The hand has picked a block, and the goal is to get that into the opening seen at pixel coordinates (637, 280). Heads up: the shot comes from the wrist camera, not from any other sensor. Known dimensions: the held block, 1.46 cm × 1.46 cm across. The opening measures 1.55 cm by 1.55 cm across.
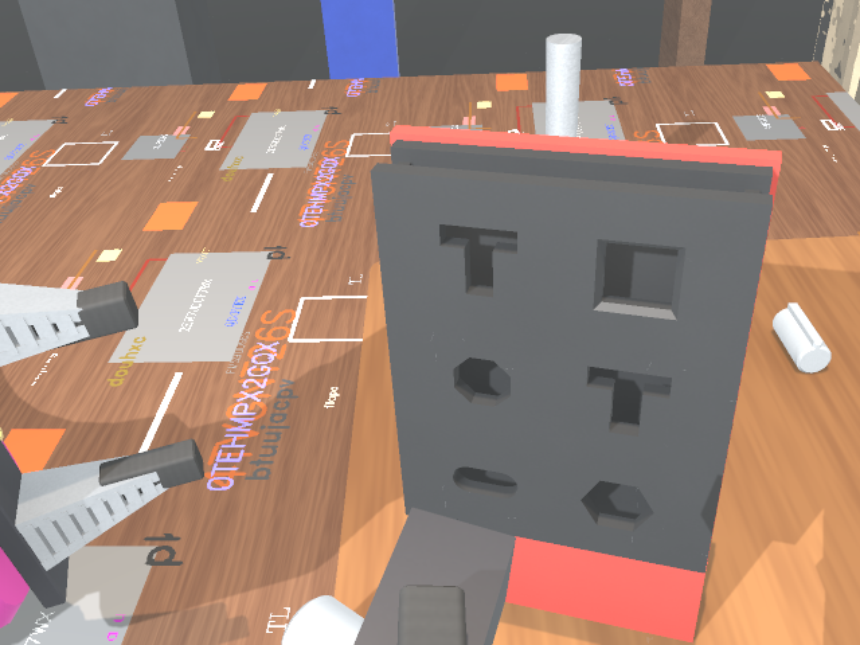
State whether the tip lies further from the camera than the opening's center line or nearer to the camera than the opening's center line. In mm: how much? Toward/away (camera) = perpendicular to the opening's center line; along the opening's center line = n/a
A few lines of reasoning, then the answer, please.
Tip at (460, 552), opening at (637, 280)
Gap along the axis ≈ 89.7 mm
Pushed straight in, it lands at (571, 240)
Its miss has a component of 21.3 px nearer to the camera
Scale that way ≈ 3.93 px/mm
Offset = 21.3 / 3.93 = 5.4 mm
Answer: Nearer, 5.4 mm
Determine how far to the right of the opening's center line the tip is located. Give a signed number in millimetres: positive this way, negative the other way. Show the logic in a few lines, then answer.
Tip at (460, 552), opening at (637, 280)
Gap along the axis ≈ 89.7 mm
Pushed straight in, it lands at (571, 240)
Its miss has a component of 74.4 px to the left
Scale that way ≈ 4.63 px/mm
Offset = 74.4 / 4.63 = 16.1 mm
Answer: -16.1
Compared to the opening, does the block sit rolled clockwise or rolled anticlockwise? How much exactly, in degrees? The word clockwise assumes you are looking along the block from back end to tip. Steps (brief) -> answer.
Across its tip, its midline runs from (411, 537) to (511, 567)
Matched to the opening, that would run from (411, 541) to (511, 563)
So it's rolled about 7° clockwise
Answer: Clockwise, 7°
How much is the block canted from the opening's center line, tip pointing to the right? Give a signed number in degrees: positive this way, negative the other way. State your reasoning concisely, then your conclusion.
Tip at (460, 552)
10 mm back along its center line: (439, 612)
If it were straight, that would be at (440, 610)
The difference has a component of 0.3 px to the left
At about 7.66 px/mm, that's 0.3 / 7.66 = 0.0 mm
Its back end leans asin(0.0 / 10) = 0° that way
Answer: 0
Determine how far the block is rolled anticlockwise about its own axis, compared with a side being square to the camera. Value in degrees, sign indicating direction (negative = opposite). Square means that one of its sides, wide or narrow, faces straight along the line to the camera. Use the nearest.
8
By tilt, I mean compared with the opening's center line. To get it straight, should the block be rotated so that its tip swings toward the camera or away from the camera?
Away from the camera
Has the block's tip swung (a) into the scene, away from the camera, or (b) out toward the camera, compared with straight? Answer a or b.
b
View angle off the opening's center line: 32°
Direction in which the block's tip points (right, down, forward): [0.31, -0.61, 0.73]
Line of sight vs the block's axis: 56°
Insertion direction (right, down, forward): [0.30, -0.56, 0.78]
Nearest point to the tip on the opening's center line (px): (564, 612)
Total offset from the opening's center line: 16.9 mm
